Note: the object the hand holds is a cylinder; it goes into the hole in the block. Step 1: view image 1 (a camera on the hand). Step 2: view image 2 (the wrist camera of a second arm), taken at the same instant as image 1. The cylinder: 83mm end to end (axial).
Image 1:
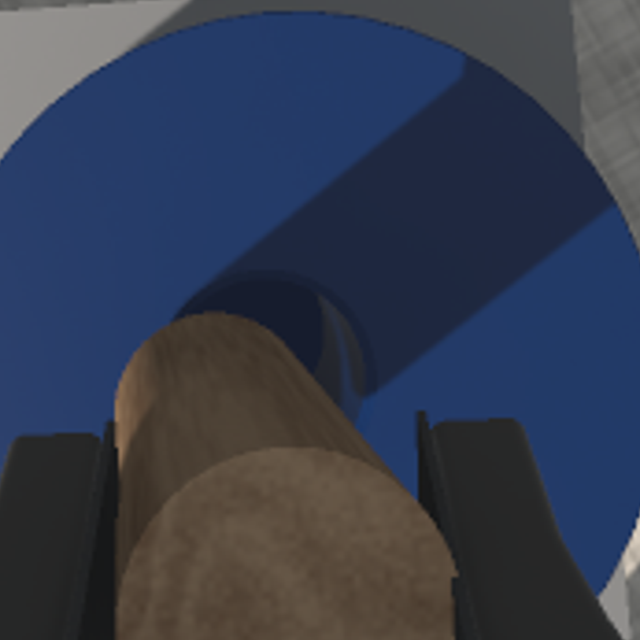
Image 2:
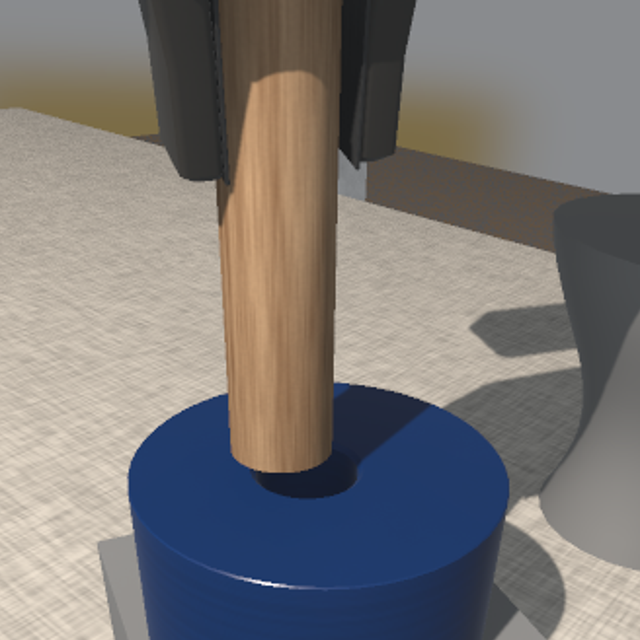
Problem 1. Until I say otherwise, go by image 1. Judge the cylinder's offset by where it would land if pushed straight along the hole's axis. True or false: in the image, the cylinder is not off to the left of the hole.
False
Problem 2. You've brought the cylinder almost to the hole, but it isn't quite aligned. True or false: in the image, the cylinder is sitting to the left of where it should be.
True
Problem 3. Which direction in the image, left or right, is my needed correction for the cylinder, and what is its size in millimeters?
Right, 6 mm
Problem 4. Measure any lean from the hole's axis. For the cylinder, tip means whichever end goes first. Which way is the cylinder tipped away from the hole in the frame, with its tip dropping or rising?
dropping
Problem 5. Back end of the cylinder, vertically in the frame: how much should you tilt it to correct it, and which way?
2°, down
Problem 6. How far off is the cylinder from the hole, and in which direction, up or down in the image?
2 mm down
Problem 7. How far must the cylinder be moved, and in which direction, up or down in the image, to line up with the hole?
2 mm up
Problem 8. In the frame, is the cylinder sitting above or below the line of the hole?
Below
